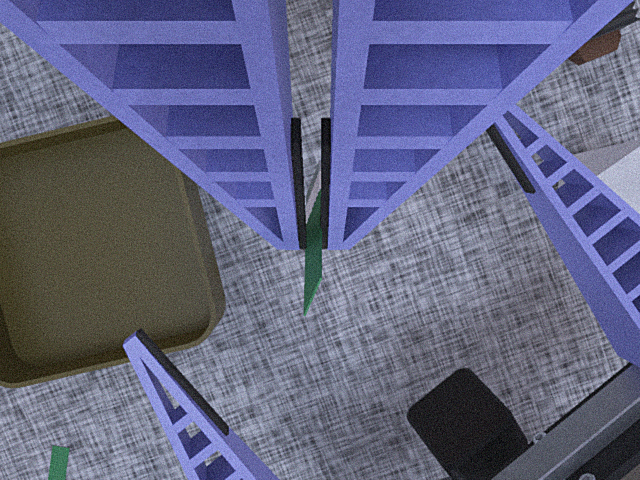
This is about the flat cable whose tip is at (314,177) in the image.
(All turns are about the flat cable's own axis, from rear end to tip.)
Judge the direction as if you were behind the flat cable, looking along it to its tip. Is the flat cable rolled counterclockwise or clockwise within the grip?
Clockwise
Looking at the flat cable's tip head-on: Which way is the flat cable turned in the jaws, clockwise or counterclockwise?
Counterclockwise
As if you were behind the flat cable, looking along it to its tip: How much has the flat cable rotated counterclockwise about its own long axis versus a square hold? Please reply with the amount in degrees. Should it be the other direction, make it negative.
-18
